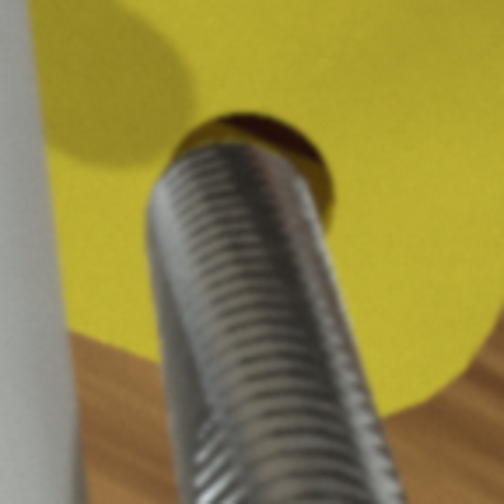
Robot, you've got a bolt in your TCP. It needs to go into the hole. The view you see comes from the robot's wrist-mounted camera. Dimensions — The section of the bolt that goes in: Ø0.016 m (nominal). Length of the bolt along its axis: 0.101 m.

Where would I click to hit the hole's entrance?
x=249, y=198
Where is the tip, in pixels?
x=228, y=219
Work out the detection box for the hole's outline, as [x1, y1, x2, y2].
[163, 111, 335, 279]
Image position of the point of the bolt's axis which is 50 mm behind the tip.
x=286, y=480
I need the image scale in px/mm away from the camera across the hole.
9.8
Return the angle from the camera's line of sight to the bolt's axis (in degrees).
21.4°
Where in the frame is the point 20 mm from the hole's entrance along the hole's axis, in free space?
x=237, y=280
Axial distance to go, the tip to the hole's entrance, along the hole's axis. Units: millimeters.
11.2 mm
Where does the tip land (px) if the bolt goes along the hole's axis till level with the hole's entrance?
x=235, y=175
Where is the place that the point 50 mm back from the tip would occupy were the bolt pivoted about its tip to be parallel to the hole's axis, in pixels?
x=184, y=486
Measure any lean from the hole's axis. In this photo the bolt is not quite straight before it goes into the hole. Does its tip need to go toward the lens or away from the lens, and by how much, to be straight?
Toward the lens, 1.9°
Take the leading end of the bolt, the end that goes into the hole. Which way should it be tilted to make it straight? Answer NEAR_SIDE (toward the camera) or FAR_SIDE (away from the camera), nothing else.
NEAR_SIDE
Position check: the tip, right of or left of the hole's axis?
left
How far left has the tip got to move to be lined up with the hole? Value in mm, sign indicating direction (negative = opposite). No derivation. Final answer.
-1.6
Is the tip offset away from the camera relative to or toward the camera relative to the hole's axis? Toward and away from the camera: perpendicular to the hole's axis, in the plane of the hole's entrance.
toward
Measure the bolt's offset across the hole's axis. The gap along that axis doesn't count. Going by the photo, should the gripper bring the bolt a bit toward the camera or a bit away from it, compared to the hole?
A bit away from the camera, 1.9 mm.
